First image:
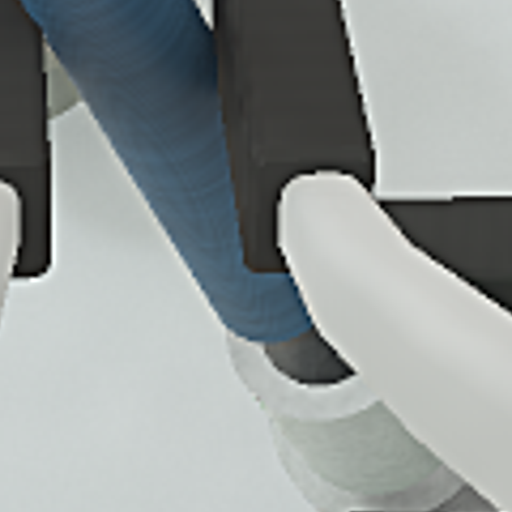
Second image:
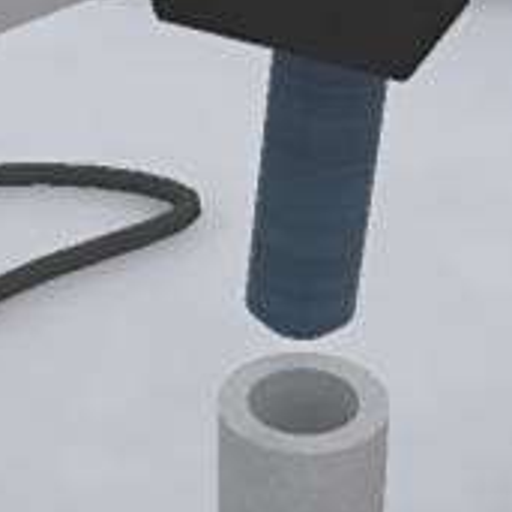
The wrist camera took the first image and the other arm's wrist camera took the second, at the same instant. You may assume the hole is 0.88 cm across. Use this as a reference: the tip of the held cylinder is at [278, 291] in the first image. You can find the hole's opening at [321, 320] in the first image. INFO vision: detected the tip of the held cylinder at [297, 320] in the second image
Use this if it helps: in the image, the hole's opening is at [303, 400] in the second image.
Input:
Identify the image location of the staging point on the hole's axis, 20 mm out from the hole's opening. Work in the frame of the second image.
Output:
[309, 173]
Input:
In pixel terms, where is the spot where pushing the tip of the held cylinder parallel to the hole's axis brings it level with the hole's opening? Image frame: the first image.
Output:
[303, 327]
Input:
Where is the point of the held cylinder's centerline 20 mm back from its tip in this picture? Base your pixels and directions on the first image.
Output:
[191, 142]
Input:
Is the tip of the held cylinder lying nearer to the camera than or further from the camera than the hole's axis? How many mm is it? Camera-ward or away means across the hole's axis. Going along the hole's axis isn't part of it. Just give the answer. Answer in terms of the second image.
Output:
further, 1.1 mm
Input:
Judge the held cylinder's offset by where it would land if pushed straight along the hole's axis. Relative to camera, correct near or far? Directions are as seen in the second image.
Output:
Near
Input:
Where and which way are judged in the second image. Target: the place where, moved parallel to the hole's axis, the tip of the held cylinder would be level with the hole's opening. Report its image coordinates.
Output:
[295, 391]
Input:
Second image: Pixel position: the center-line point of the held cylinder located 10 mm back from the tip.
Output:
[312, 205]
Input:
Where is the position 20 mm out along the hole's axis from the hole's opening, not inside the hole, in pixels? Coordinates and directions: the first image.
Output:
[242, 204]
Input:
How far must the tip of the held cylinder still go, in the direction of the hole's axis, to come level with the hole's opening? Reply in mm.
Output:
6.6 mm
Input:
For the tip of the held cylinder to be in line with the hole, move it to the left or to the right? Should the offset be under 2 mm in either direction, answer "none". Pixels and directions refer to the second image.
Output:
none
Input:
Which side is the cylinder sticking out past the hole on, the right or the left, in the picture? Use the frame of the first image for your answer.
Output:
left
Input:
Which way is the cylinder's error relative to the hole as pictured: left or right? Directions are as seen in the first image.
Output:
Left
